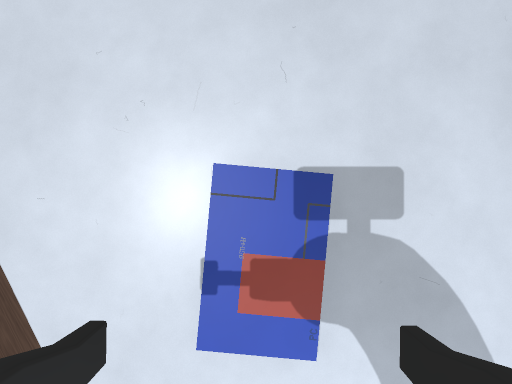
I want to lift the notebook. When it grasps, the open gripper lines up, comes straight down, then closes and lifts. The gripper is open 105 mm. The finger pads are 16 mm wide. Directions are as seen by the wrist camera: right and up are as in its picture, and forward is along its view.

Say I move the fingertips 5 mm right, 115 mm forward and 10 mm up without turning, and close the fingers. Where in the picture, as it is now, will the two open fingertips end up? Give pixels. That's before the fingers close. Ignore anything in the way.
(186, 255) and (338, 257)

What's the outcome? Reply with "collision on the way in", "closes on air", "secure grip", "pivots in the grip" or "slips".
secure grip

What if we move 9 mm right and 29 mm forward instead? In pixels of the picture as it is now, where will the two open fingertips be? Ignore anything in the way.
(154, 314) and (392, 317)

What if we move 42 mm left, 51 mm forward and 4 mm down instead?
(66, 307) and (274, 310)

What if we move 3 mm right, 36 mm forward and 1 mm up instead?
(147, 307) and (374, 311)

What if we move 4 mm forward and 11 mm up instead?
(111, 308) and (395, 312)
